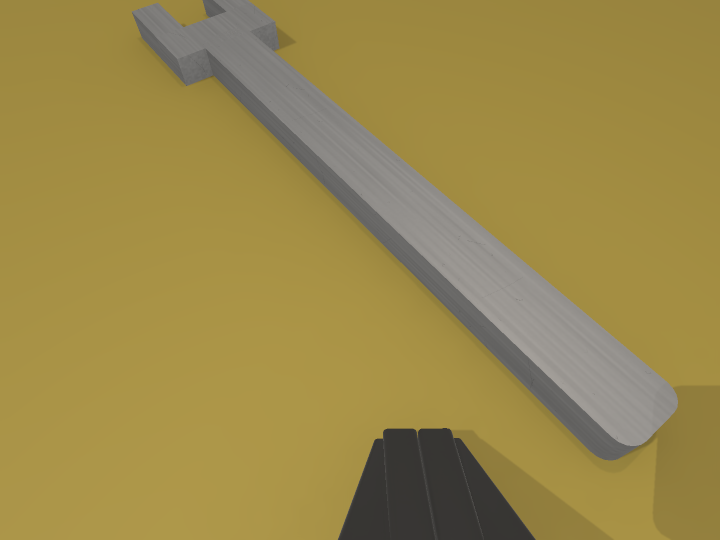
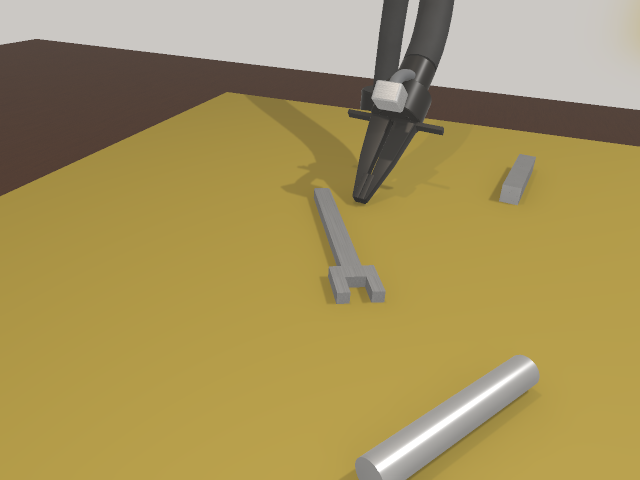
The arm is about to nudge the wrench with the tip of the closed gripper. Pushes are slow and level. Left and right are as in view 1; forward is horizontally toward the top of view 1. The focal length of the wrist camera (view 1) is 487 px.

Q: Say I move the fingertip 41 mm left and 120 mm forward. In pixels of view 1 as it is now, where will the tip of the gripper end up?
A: [277, 102]

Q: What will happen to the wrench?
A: It slides along with almost no turn.

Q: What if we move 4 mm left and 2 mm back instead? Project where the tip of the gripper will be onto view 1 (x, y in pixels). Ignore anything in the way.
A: [397, 462]

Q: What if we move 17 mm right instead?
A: [499, 453]
